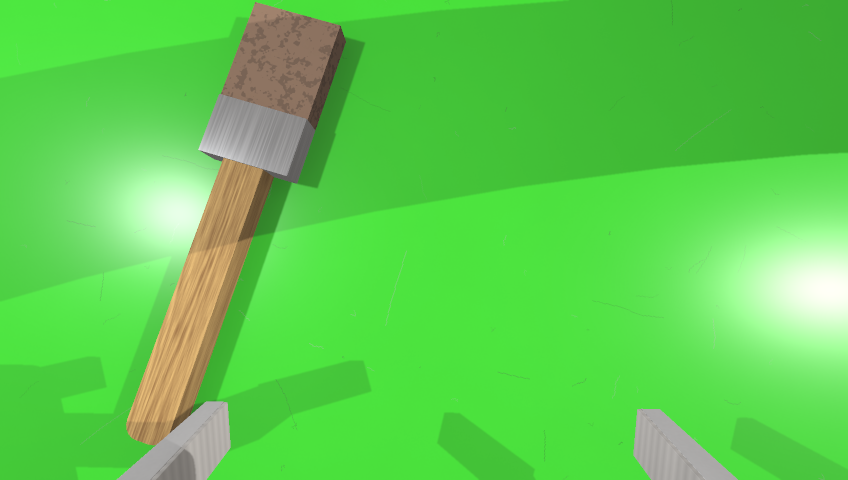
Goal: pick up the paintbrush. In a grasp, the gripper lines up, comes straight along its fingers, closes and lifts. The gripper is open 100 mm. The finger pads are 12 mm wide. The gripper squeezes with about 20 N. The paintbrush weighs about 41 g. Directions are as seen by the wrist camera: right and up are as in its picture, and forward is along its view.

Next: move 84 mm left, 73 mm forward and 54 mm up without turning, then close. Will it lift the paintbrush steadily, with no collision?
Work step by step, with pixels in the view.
Open fingertips: (113, 221) and (346, 223)
Their height above the table: 8 mm
Way in: clear.
The fingers overlap it by 5 mm from their tips.
Width at the pads: 21 mm
Once gripped, the pads press on it about 5° from head-on.
Weight: about 41 g
Center of mass: (244, 180)
The pads can hold that.
Answer: Yes.

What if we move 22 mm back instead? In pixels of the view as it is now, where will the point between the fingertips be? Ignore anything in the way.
(432, 479)

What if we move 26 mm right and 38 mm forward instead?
(503, 376)
